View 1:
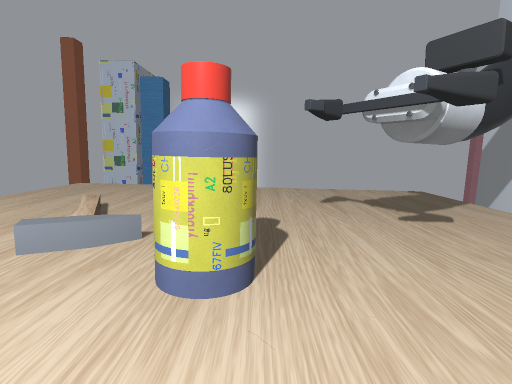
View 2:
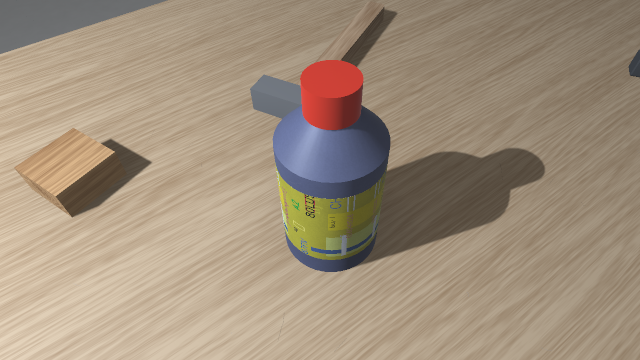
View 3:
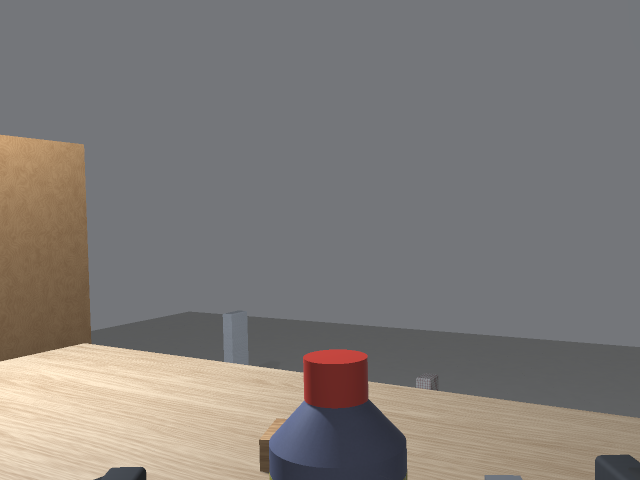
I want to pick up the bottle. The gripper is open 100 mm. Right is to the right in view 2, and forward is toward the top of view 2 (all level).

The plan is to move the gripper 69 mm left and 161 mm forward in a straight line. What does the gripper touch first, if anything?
Nothing
